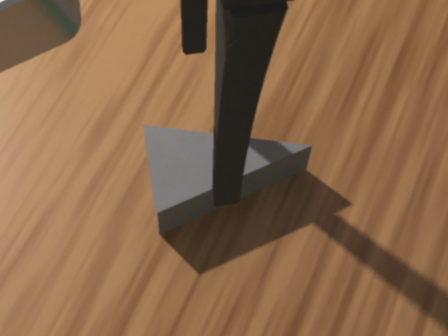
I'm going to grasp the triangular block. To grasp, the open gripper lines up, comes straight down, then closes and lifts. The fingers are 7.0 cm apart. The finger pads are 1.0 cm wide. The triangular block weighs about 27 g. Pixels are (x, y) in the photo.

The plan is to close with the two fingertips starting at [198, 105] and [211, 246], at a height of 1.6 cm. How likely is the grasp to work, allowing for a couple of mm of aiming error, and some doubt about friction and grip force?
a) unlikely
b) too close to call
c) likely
b
